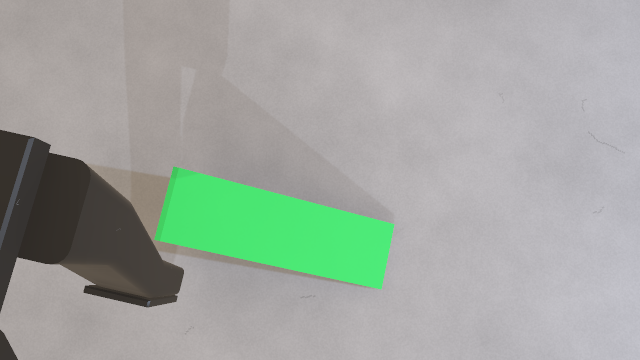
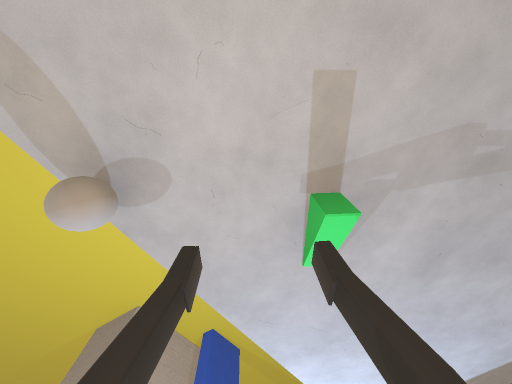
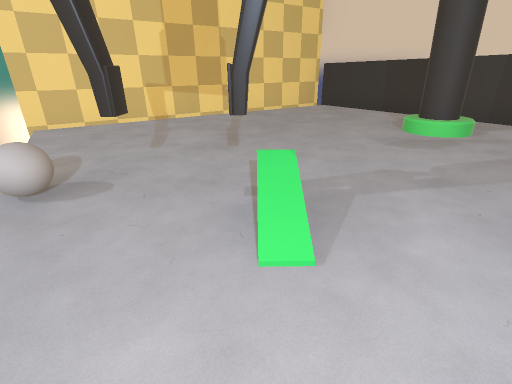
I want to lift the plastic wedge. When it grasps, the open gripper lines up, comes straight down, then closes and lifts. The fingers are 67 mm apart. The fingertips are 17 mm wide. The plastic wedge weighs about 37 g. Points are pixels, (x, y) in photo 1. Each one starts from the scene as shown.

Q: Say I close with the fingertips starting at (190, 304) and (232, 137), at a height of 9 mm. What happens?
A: It's held firmly, and lifts cleanly.

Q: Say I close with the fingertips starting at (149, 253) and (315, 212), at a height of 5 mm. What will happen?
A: A finger hits the plastic wedge on the way in.

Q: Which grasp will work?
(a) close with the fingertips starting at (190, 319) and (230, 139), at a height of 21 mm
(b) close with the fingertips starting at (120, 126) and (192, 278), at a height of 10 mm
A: (a)

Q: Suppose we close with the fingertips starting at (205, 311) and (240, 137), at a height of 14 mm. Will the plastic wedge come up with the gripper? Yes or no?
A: Yes

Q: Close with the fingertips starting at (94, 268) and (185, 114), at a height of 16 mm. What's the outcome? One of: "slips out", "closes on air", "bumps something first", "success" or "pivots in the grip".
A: closes on air

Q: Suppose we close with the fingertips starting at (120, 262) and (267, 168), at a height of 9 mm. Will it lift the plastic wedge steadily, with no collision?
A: No

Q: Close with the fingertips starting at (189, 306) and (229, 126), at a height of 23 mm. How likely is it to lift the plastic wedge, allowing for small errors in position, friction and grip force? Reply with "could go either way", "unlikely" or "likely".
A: likely
